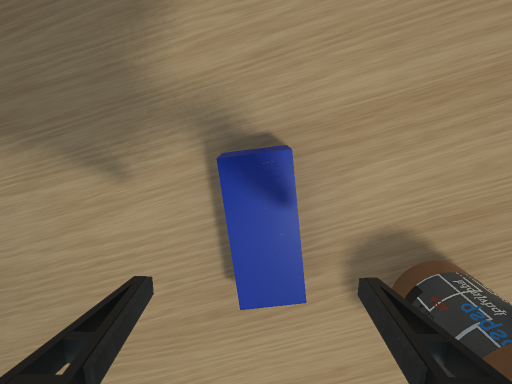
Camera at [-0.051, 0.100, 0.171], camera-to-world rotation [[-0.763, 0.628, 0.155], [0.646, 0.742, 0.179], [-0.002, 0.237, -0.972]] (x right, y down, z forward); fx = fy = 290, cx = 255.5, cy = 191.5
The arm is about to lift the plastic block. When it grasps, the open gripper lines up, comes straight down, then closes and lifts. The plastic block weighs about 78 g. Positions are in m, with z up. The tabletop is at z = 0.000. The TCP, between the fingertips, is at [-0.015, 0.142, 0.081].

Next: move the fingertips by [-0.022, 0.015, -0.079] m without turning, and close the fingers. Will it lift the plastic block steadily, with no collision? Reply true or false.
false

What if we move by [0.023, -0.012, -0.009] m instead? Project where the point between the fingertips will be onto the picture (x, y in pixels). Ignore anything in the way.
[189, 285]

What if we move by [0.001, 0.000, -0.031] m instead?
[254, 248]
